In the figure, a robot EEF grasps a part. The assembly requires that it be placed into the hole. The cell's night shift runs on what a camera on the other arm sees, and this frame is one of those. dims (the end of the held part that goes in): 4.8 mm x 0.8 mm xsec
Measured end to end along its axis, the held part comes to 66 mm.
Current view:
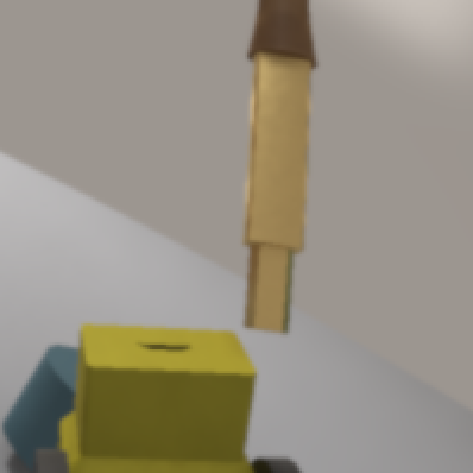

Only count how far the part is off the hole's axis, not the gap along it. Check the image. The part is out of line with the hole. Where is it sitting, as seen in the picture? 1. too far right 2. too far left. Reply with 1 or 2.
1
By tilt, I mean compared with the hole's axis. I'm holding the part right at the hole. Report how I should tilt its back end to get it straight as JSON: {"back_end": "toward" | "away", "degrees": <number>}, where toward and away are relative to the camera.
{"back_end": "toward", "degrees": 32}
